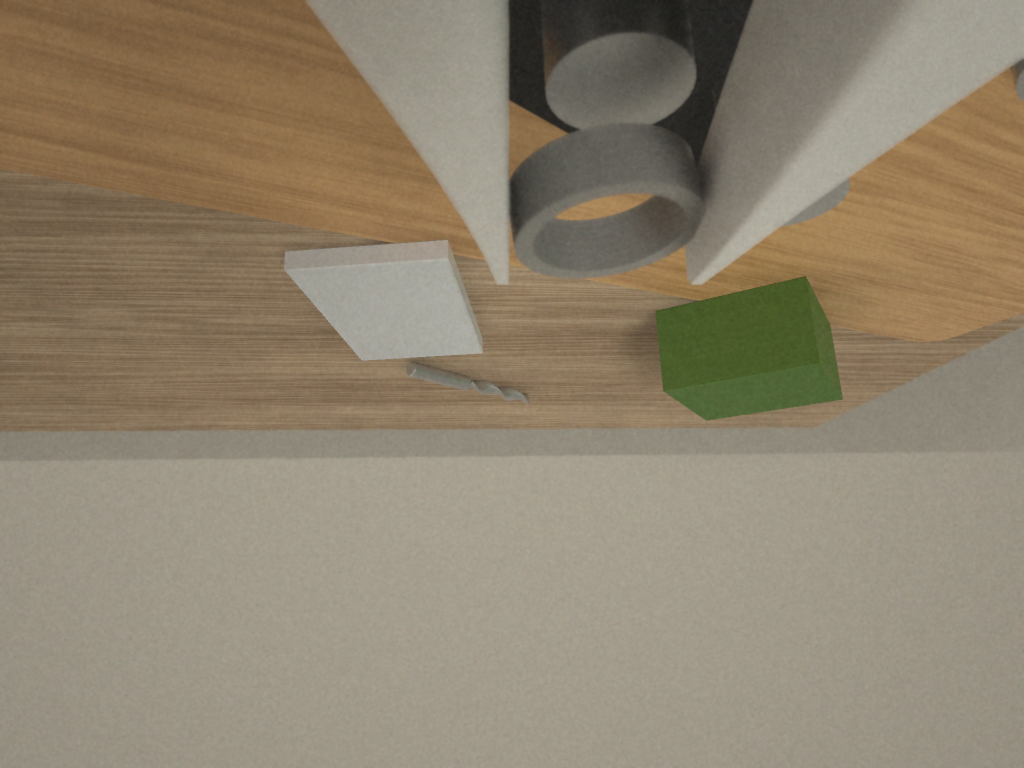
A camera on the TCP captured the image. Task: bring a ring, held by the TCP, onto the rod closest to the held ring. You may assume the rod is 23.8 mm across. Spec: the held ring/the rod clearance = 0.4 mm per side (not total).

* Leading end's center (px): (598, 181)
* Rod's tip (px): (620, 87)
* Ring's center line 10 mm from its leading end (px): (609, 235)
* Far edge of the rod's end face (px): (622, 131)
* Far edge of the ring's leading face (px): (603, 225)
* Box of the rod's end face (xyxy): [546, 32, 695, 132]
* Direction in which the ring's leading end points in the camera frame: [-0.13, -0.95, 0.30]
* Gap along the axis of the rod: 12.8 mm
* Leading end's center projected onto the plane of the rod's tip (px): (593, 114)
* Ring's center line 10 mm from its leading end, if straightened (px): (603, 236)
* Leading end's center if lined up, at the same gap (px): (626, 157)

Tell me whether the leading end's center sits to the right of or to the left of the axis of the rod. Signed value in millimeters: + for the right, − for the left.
-4.6

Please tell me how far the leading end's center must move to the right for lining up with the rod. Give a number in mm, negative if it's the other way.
4.6

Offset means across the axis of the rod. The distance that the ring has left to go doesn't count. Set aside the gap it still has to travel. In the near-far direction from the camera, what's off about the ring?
It's too far from the camera.

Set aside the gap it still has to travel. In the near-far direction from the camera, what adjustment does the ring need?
Move it nearer the camera.

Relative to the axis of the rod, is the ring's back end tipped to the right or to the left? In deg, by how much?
Right, 5.6°

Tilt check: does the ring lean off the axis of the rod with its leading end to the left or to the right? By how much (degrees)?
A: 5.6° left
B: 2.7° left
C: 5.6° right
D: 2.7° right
A
